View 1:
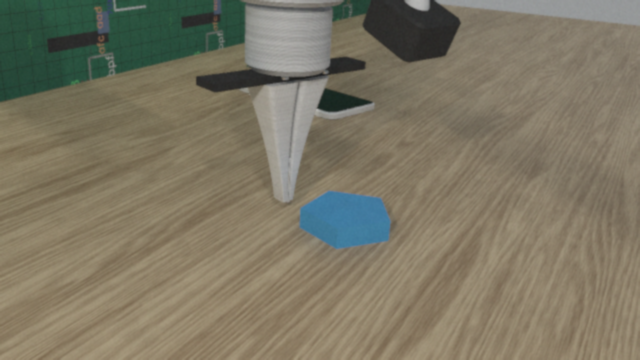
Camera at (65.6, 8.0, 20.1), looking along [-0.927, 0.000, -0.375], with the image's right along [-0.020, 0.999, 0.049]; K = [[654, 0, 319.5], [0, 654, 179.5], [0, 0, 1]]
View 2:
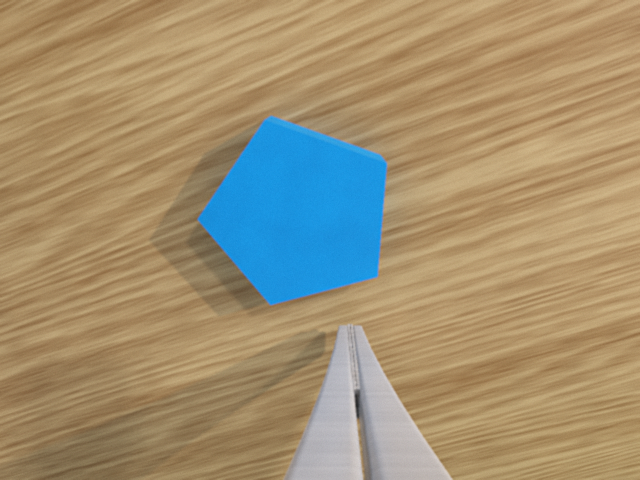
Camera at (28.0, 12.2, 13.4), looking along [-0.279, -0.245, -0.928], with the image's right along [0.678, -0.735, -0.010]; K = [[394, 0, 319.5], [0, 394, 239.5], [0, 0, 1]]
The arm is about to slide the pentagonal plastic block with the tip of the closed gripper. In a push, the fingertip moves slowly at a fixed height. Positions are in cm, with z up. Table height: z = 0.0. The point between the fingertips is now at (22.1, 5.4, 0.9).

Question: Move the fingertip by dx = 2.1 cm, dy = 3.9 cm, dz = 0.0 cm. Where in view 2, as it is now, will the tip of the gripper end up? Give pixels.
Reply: (311, 234)

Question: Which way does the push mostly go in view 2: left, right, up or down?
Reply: up

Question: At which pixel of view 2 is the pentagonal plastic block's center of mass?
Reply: (300, 214)

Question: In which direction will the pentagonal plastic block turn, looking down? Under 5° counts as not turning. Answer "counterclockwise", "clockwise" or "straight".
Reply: straight
